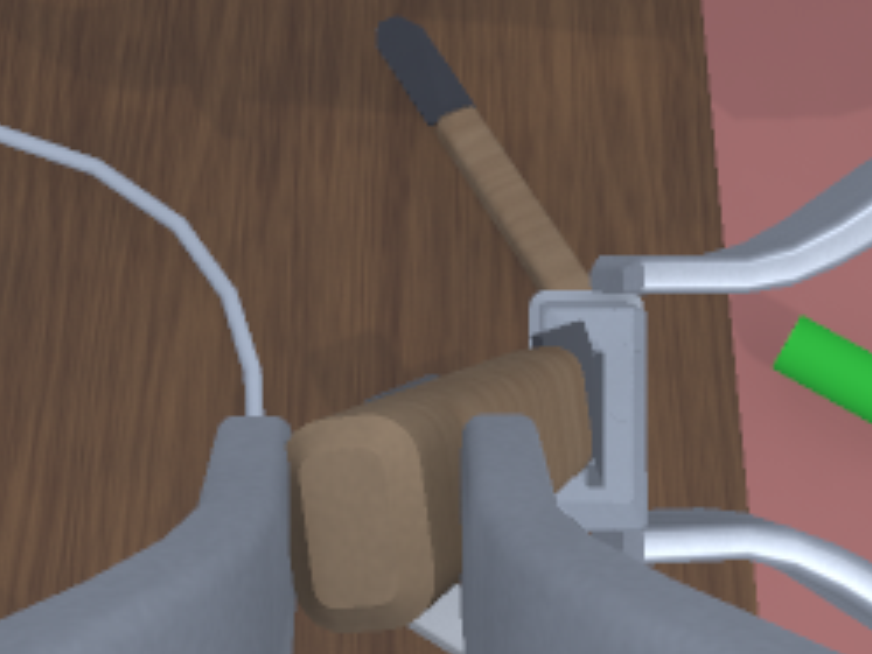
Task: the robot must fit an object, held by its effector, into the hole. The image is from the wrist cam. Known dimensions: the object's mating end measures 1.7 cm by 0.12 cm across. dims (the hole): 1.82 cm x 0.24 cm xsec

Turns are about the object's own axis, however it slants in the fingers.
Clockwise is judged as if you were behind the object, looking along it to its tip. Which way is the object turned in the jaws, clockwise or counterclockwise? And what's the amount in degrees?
Counterclockwise, 7°

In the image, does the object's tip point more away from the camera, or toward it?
Away
